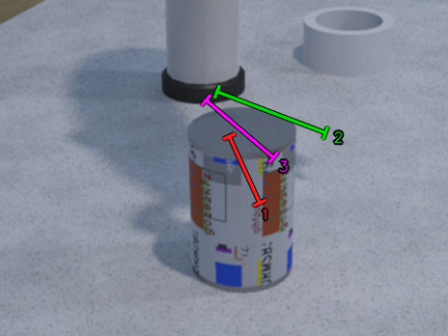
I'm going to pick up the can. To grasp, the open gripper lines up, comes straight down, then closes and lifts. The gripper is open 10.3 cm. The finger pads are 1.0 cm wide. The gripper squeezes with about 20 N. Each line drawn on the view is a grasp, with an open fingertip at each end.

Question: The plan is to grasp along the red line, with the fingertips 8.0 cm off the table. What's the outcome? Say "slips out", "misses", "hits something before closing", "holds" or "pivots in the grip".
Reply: holds
